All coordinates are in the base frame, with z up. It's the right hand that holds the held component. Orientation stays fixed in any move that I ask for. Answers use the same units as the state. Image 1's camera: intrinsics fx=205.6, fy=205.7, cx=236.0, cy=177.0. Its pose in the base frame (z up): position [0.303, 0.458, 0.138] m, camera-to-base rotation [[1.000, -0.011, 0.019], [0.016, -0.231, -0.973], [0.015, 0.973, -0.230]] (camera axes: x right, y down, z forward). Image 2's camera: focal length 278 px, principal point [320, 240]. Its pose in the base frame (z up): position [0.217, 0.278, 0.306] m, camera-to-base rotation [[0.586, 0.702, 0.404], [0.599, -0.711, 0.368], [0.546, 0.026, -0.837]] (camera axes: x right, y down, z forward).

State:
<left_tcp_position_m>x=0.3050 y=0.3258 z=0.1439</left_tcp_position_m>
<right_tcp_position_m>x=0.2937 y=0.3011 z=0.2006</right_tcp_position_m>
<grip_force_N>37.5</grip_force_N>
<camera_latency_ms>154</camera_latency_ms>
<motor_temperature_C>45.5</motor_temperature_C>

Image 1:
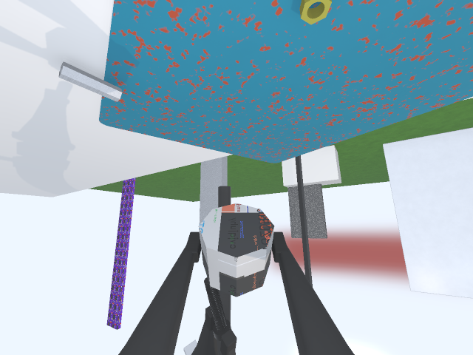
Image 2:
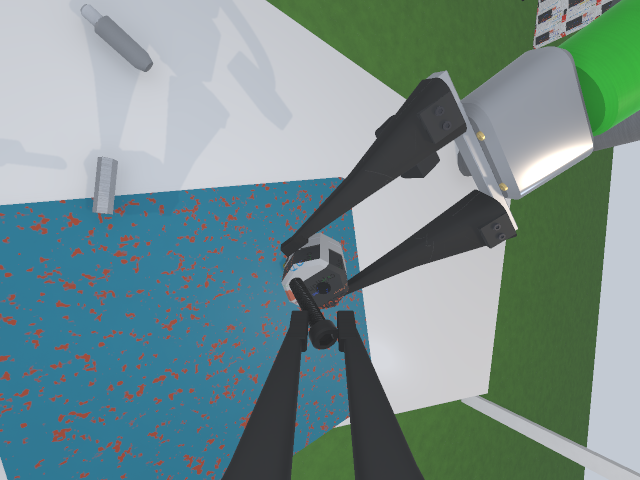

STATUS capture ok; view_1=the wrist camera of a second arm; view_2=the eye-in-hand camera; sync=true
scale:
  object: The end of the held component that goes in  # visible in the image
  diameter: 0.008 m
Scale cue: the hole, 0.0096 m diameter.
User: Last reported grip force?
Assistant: 37.5 N
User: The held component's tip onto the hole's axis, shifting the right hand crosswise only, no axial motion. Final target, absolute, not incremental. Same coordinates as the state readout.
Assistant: x=0.3138 y=0.3041 z=0.2034
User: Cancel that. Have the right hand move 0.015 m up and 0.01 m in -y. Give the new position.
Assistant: x=0.2937 y=0.2911 z=0.2156
